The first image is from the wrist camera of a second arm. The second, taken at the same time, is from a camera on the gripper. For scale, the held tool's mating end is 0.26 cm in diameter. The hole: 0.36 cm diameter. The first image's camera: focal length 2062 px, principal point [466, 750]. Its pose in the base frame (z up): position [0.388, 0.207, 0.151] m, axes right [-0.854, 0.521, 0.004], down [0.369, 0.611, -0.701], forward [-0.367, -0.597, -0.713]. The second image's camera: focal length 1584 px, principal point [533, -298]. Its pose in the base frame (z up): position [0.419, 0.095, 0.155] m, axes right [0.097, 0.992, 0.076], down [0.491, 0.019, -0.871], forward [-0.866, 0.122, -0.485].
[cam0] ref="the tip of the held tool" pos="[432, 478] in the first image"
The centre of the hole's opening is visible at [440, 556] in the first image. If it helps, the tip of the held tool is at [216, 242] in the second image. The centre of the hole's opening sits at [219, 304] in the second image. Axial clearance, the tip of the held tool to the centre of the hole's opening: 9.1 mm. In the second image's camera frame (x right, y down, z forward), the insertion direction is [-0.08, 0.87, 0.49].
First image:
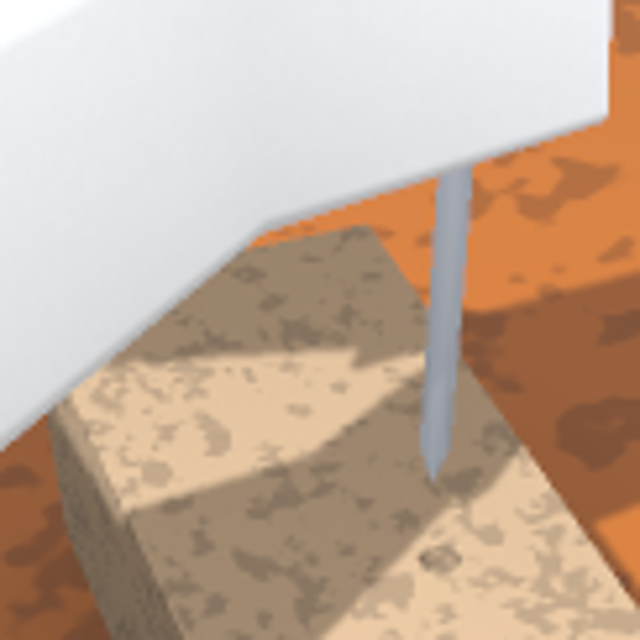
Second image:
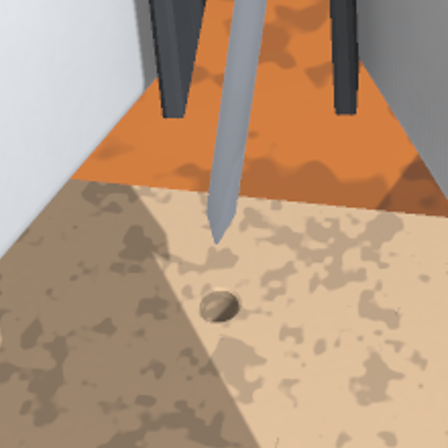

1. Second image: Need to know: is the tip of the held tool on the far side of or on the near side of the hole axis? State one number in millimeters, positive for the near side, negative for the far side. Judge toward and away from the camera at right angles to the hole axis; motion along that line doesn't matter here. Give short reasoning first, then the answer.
The second image: tip at [216, 242], hole at [219, 304]
The first image: tip at [432, 478], hole at [440, 556]
Let g be the gap along the axis, d the offset away from the second image's camera, and s the offset to the right in the second image
s ≈ 0.0 mm
In the second image it looks 5.3 mm out along the axis: 0.65 g + 0.76 d = 5.3
In the first image it looks -0.6 mm across the axis (right is positive): 0.81 d + 0.59 s = -0.6
Solving: g = 9.0 mm, d = -0.7 mm
So: 0.7
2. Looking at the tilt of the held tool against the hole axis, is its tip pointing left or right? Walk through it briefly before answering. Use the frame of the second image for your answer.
Tip at [216, 242]
20 mm back along its center line: [240, 75]
If it were straight, that would be at [211, 74]
The difference has a component of 28.6 px right
At about 12.1 px/mm, that's 28.6 / 12.1 = 2.4 mm
Its top leans asin(2.4 / 20) = 7° that way, so its tip points left
So: Left
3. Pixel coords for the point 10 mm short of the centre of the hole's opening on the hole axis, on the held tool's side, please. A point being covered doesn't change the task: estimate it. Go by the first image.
[440, 467]
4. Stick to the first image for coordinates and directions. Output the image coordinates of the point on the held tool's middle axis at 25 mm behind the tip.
[450, 242]
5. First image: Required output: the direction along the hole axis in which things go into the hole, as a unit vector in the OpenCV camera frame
[0.00, 0.70, 0.71]
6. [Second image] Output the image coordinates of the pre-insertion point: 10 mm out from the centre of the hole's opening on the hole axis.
[216, 228]
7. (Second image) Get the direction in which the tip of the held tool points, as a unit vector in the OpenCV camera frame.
[-0.19, 0.86, 0.47]
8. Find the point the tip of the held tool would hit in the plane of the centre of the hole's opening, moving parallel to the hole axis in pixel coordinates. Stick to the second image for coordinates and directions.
[218, 311]
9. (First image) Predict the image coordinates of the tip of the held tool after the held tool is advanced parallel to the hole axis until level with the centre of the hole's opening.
[433, 559]
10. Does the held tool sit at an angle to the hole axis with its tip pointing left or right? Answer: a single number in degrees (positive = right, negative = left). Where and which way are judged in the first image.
-4
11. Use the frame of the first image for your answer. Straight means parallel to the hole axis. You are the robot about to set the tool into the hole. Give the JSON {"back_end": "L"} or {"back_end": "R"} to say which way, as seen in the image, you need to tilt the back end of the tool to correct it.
{"back_end": "L"}
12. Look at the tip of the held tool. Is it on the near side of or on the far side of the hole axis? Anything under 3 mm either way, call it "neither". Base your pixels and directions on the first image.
neither
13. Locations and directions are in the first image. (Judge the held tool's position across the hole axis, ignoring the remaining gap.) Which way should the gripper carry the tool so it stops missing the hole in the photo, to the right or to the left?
It should carry it to the right.
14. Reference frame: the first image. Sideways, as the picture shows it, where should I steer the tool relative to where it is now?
Further right
